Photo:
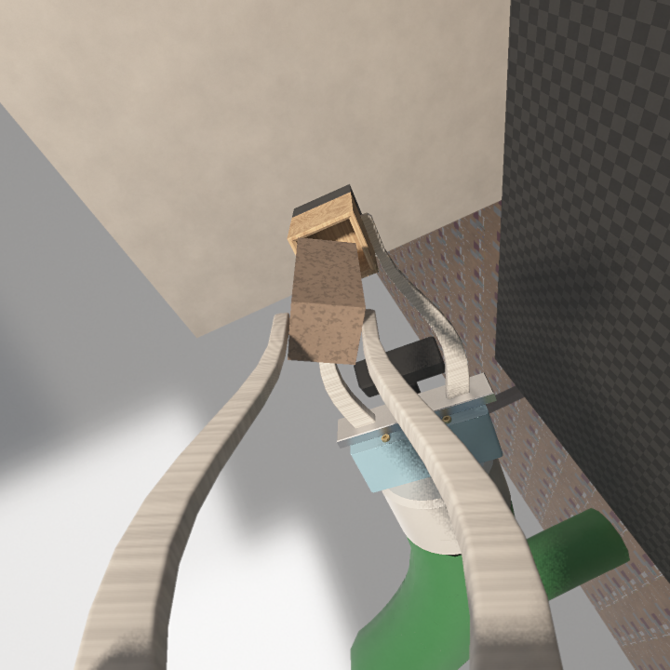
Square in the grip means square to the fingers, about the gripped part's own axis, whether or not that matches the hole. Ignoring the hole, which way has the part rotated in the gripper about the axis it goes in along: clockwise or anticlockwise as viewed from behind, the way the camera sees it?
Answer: clockwise

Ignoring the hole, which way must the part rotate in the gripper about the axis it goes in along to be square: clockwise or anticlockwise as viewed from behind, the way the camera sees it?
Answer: anticlockwise

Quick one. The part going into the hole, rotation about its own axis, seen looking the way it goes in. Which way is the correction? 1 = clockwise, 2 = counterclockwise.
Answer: 2

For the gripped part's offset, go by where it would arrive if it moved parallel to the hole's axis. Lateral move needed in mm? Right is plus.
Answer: 3.8 mm

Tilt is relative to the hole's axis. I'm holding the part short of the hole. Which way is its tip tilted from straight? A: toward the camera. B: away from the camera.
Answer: A

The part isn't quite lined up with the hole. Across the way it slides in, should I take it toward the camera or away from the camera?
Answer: away

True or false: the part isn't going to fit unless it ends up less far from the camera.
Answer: False
